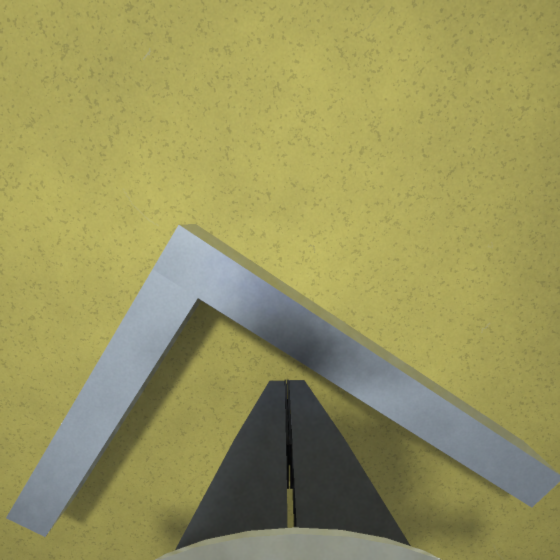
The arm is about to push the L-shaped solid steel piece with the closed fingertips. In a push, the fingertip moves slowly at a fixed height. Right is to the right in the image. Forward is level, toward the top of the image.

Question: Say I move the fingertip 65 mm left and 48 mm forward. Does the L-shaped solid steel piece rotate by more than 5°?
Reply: No
